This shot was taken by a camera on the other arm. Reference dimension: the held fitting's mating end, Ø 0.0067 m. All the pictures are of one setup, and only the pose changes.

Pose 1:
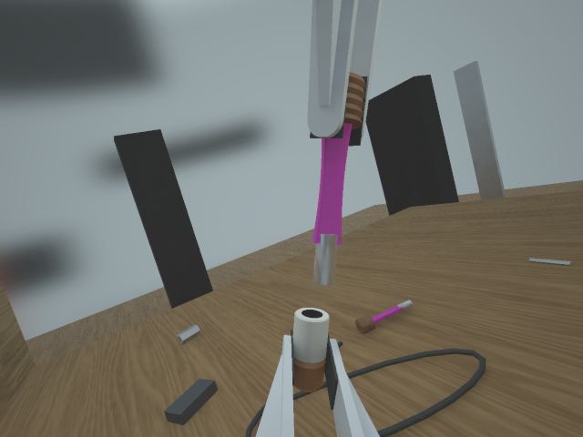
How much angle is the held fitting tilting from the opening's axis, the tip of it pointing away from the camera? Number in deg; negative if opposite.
-2
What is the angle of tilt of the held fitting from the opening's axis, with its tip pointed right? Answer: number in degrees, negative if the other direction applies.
0
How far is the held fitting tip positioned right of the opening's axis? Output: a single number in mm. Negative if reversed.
2.7
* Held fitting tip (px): x=323, y=282
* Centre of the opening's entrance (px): x=312, y=313

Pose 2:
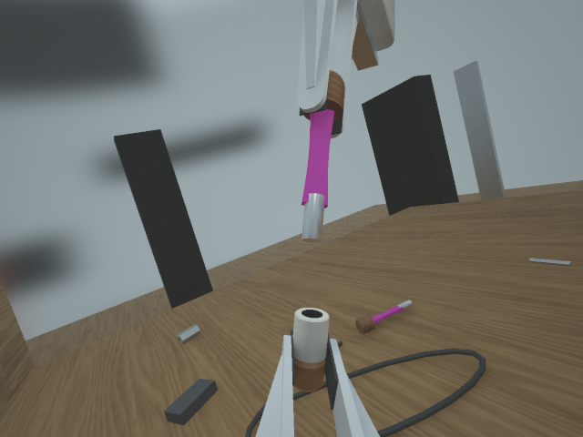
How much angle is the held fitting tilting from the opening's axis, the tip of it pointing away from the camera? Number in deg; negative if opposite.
-21
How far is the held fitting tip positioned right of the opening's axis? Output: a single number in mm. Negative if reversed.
-2.1
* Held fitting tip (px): x=311, y=240
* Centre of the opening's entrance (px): x=312, y=313

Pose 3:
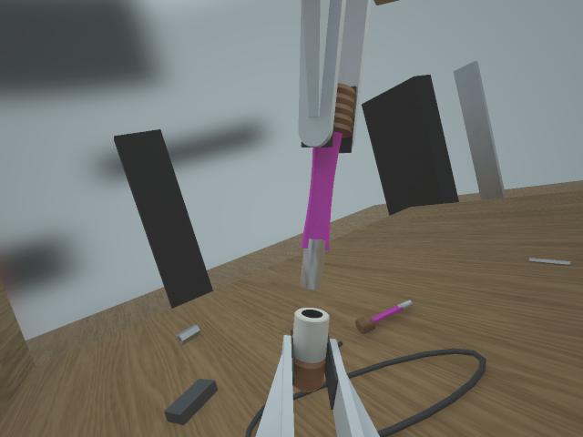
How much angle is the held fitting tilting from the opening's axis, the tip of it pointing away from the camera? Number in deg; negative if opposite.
-3
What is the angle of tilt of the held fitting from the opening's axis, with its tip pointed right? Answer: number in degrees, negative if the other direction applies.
-2
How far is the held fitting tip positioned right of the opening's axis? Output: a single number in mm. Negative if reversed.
-1.2
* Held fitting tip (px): x=310, y=286
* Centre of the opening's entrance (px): x=312, y=313

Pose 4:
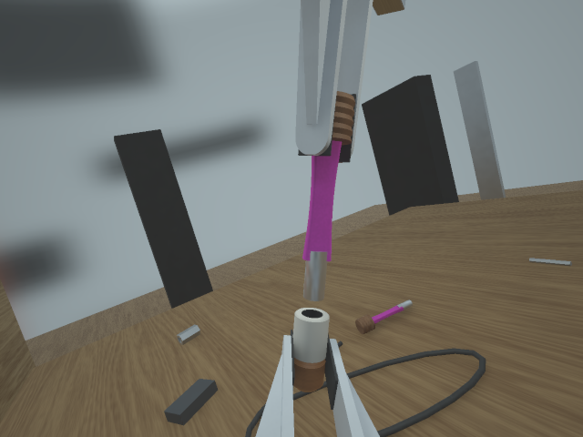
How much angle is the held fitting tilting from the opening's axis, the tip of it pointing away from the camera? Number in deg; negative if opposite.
0
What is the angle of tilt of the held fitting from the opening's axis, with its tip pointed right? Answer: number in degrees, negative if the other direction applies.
0
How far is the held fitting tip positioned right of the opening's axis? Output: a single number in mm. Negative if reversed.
0.0
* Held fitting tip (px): x=313, y=297
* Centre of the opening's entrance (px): x=312, y=313

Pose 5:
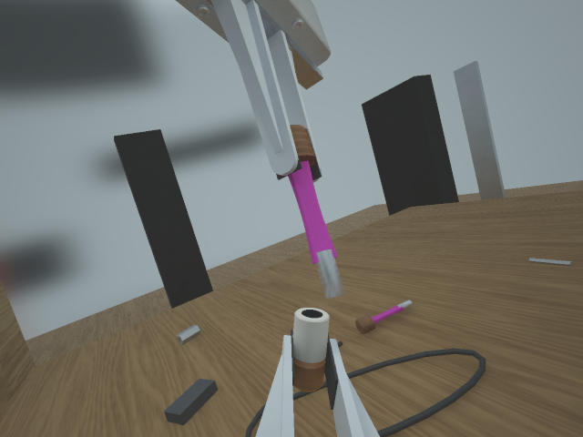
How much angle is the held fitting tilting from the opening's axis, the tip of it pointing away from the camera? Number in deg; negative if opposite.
-17
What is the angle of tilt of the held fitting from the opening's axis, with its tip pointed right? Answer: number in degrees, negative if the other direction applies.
22
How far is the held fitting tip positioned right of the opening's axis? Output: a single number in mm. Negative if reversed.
7.0
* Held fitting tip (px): x=335, y=296
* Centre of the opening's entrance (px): x=312, y=313

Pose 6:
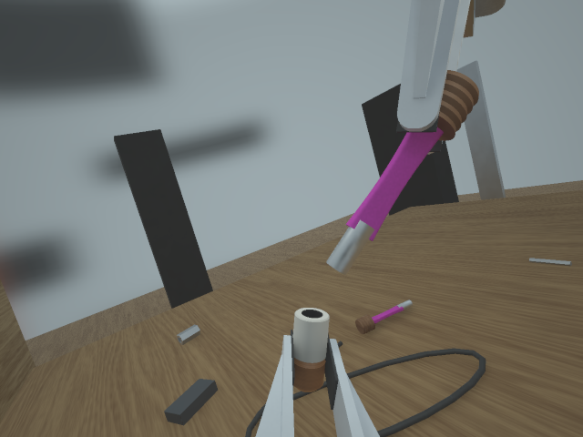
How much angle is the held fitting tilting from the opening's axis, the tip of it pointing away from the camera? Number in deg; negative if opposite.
-7
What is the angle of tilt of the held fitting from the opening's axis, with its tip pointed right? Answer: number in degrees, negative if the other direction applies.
-28
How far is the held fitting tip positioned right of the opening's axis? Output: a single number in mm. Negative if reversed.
5.9
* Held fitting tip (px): x=335, y=268
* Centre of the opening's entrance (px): x=312, y=313

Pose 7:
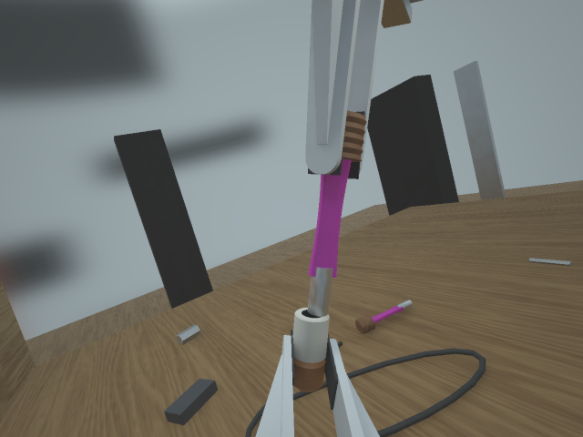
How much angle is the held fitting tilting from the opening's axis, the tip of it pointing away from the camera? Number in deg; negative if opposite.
1
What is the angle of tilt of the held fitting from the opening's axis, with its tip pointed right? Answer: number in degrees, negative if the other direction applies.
-2
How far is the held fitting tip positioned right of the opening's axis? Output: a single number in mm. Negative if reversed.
1.7
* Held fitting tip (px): x=317, y=312
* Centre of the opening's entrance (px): x=312, y=313
